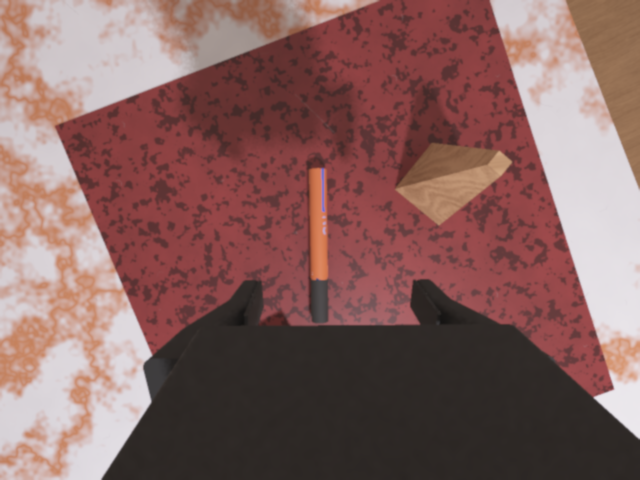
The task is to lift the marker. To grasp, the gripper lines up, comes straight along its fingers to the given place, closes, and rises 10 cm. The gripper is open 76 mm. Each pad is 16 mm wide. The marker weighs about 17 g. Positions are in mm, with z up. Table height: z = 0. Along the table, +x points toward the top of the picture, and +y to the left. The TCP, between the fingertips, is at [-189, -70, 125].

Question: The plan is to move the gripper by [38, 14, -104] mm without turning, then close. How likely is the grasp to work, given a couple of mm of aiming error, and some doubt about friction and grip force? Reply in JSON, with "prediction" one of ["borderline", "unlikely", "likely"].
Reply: {"prediction": "unlikely"}

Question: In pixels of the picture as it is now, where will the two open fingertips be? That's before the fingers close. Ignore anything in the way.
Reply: [270, 220] and [356, 220]

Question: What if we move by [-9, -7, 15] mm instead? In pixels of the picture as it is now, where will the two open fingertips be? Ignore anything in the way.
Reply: [272, 322] and [437, 321]

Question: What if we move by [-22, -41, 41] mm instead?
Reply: [353, 378] and [556, 376]

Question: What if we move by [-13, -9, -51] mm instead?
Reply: [289, 293] and [398, 292]

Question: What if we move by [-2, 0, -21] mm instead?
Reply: [270, 288] and [399, 288]

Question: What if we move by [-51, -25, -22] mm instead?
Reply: [312, 368] and [438, 367]

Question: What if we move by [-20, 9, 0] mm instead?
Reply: [245, 332] and [392, 331]

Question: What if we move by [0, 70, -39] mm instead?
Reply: [166, 278] and [283, 278]

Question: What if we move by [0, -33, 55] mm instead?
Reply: [333, 336] and [570, 335]
